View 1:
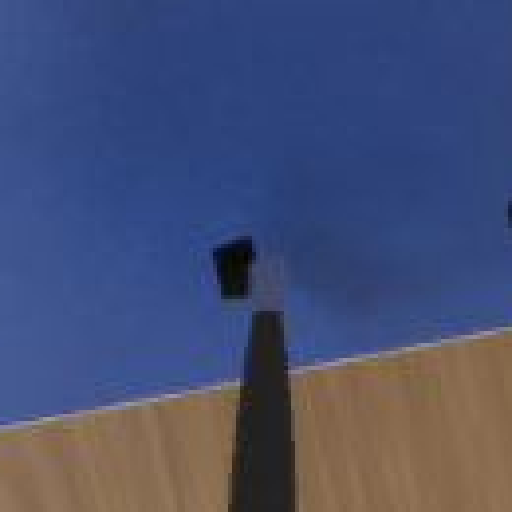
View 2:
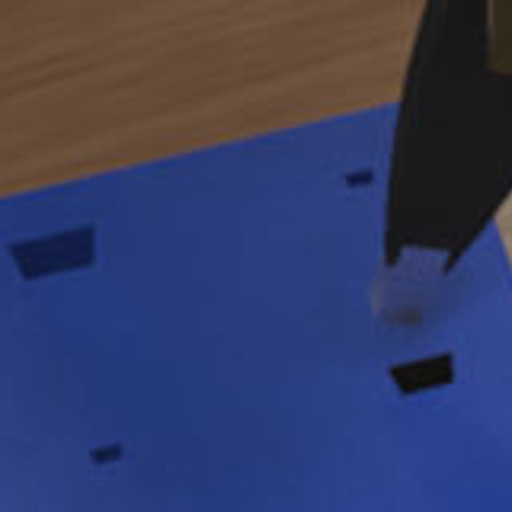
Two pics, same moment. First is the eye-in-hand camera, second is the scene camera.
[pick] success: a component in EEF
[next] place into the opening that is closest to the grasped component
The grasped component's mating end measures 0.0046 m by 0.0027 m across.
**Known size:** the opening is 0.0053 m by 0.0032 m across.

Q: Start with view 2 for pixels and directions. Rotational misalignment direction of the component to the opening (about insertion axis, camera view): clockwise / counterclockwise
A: clockwise
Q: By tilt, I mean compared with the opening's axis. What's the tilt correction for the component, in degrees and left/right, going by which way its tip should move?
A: 22° right
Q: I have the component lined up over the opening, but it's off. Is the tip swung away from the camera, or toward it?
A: Away from the camera.
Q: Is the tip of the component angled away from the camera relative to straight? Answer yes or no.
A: yes
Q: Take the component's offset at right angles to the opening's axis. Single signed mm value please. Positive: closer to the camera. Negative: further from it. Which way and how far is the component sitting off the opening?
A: -2.3
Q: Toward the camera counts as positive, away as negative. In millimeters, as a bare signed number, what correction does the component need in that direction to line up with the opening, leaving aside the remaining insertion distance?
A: 2.3
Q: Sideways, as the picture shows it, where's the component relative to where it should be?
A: Too far left
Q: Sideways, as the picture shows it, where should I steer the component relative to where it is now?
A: Further right
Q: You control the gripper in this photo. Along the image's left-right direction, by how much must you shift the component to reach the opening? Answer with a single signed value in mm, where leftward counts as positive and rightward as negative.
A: -1.2 mm
